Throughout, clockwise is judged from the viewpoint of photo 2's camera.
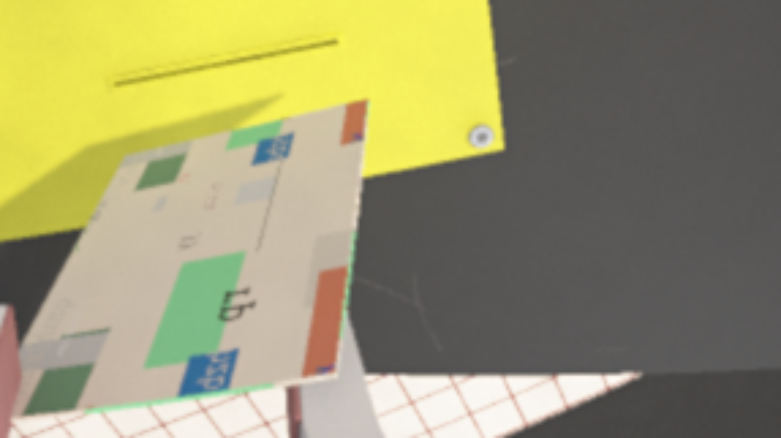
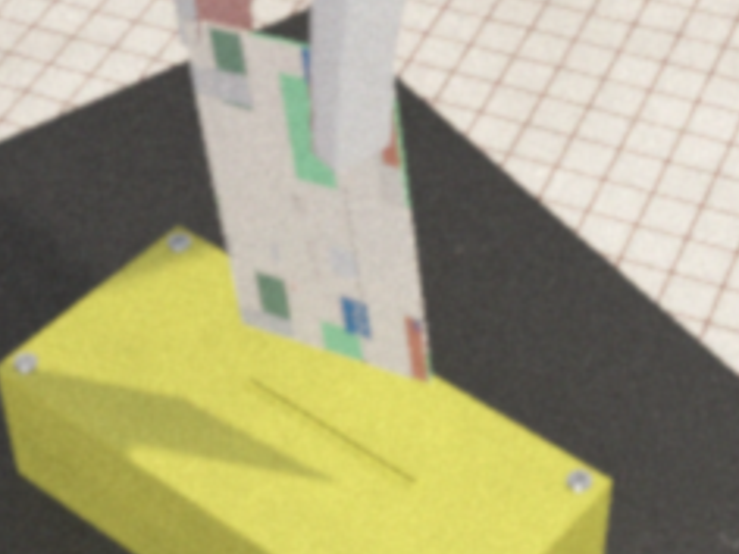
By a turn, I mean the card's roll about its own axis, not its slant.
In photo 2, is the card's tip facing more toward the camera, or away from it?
Away
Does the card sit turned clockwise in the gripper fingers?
No
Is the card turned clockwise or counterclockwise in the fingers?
Counterclockwise
